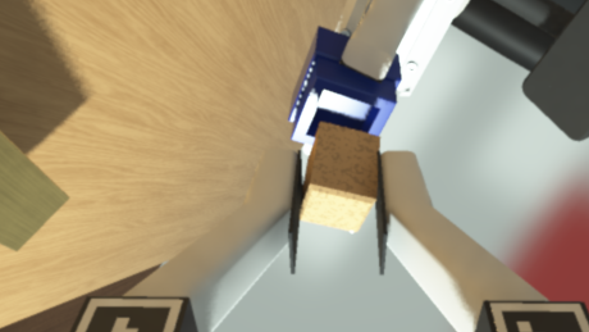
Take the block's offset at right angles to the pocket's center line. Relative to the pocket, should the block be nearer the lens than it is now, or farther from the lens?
Farther
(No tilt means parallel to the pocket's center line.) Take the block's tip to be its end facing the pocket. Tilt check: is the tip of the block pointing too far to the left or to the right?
right
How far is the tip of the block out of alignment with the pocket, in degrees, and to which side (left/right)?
4 degrees, right
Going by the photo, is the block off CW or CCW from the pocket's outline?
It's off 5° CCW.
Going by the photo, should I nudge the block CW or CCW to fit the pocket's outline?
Nudge it 5° CW.
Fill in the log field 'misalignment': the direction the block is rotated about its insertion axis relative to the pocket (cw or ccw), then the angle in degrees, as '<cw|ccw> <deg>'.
ccw 5
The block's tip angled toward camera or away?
toward
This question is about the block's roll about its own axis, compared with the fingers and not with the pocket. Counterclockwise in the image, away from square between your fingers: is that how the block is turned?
No
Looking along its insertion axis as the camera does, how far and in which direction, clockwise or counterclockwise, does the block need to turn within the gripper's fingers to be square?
It needs to turn 14° counterclockwise in the fingers.
